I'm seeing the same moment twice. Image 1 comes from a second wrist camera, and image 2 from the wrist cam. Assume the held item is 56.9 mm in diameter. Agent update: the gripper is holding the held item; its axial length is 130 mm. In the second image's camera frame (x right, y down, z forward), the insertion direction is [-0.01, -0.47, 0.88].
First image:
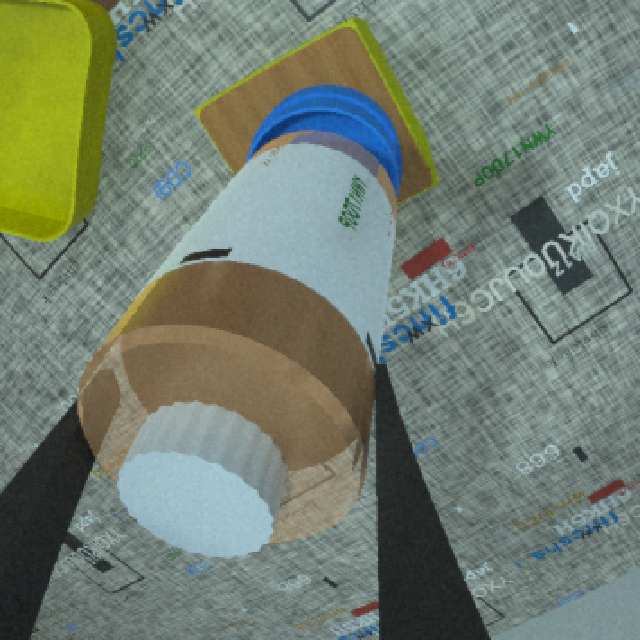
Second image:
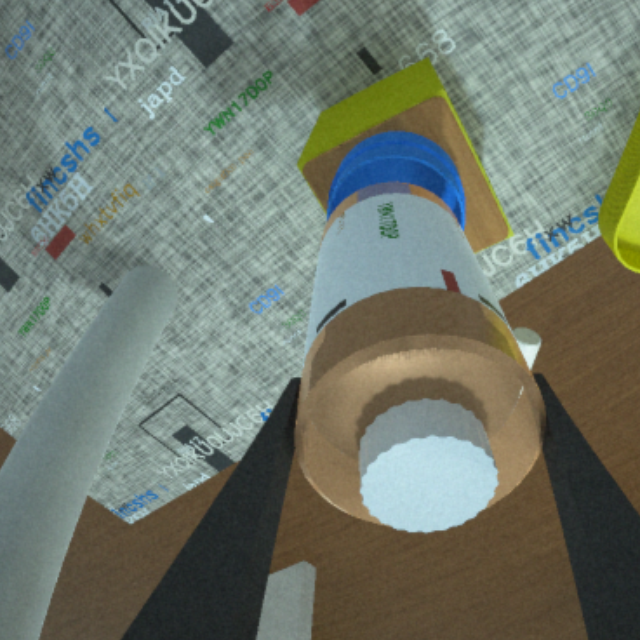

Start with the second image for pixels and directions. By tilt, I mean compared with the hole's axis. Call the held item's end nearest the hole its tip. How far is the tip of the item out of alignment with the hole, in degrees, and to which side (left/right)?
5 degrees, left

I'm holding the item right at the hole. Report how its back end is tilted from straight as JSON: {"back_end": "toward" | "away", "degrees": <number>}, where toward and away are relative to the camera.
{"back_end": "toward", "degrees": 2}
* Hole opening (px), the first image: (320, 184)
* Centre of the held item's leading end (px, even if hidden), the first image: (315, 208)
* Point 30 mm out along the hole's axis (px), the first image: (313, 211)
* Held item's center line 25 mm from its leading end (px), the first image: (302, 238)
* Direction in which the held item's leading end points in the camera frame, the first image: [0.03, -0.52, 0.85]
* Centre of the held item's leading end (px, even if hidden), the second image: (392, 249)
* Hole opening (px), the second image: (395, 222)
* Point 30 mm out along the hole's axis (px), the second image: (393, 248)
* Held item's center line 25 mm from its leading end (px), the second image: (396, 275)
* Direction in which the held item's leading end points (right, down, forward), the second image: [-0.09, -0.44, 0.89]
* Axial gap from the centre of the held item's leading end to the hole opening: 28.5 mm
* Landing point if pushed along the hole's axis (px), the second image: (393, 224)
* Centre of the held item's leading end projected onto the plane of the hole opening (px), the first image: (322, 182)
